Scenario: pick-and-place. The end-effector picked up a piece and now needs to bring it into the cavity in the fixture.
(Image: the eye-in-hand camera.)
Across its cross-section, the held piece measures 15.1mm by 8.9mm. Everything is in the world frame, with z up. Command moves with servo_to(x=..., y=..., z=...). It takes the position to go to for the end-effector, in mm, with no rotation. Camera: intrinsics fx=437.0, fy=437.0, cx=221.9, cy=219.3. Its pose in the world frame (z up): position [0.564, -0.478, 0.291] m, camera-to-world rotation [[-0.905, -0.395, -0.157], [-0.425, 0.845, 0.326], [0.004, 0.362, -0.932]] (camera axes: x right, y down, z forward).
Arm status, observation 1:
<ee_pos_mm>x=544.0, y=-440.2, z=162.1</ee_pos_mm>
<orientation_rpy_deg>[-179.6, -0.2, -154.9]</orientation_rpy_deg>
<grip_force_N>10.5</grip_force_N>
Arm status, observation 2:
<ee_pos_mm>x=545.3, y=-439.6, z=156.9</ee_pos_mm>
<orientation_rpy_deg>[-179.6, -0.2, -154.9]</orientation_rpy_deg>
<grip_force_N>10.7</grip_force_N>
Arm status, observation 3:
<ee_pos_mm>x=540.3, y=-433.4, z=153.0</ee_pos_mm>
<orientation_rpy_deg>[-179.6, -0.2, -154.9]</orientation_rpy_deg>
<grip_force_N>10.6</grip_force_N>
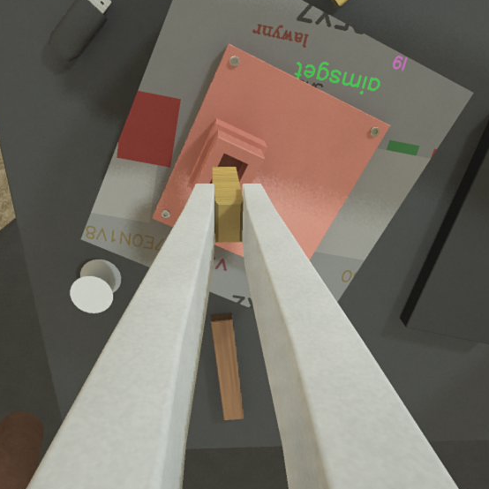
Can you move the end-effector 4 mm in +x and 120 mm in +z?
servo_to(x=544.3, y=-433.4, z=273.0)
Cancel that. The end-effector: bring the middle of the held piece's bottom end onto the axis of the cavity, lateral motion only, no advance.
servo_to(x=539.0, y=-434.0, z=153.0)
